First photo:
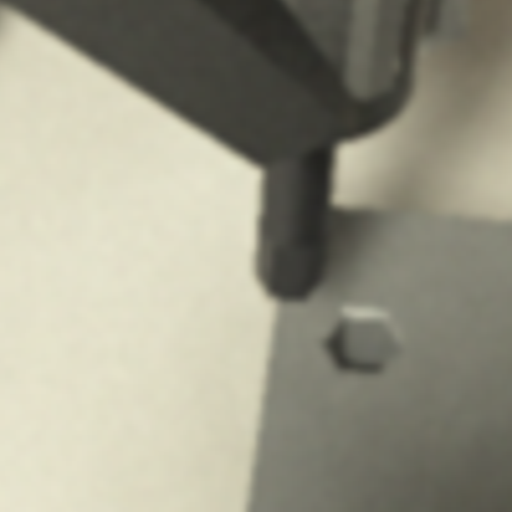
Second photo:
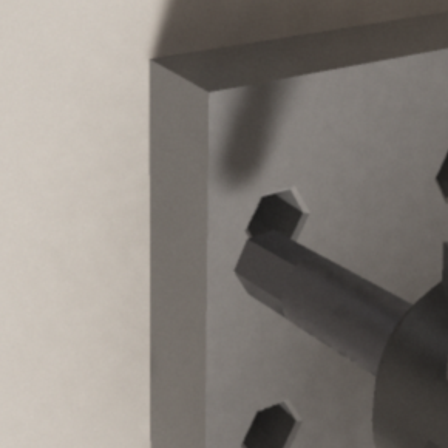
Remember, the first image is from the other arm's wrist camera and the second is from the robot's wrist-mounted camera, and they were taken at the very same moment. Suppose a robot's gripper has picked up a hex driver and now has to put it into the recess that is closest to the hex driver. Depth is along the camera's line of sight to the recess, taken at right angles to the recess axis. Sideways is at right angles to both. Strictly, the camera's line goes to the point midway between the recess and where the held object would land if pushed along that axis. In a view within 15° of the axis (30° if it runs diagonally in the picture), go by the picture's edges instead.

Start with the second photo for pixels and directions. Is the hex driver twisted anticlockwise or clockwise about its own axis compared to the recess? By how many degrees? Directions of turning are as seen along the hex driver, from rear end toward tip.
0°
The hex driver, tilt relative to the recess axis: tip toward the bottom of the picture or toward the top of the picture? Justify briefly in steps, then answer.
Tip at (259, 260)
30 mm back along its center line: (436, 364)
If it were straight, that would be at (423, 386)
The difference has a component of 24.7 px toward the top of the picture
At about 10.35 px/mm, that's 24.7 / 10.35 = 2.4 mm
Its rear end leans asin(2.4 / 30) = 5° that way, so its tip points toward the bottom of the picture
Answer: down
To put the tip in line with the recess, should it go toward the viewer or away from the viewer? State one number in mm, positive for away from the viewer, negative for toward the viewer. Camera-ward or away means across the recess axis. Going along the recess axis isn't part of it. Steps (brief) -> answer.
The second photo: tip at (259, 260), recess at (277, 221)
The first photo: tip at (288, 280), recess at (362, 341)
Let g be the gap along the axis, d the offset away from the second photo's camera, and s the offset downward in the second photo
s ≈ 5.3 mm
In the second photo it looks 0.7 mm out along the axis: 0.67 g + 0.74 d - 0.02 s = 0.7
In the first photo it looks 6.5 mm out along the axis: 0.59 g - 0.57 d - 0.57 s = 6.5
Solving: g = 9.2 mm, d = -7.2 mm
Answer: 7.2
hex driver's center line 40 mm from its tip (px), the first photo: (312, 15)
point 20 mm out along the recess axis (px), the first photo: (368, 233)
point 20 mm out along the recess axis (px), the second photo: (372, 286)
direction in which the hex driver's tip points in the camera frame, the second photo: [-0.59, -0.14, 0.80]
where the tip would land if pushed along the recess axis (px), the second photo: (220, 231)
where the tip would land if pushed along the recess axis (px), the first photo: (288, 328)
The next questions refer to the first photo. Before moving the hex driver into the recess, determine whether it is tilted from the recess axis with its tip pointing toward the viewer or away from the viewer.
toward
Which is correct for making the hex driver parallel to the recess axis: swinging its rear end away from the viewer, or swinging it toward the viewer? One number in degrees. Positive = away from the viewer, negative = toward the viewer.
-3
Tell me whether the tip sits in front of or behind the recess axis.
behind
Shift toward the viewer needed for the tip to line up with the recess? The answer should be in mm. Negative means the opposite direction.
1.6
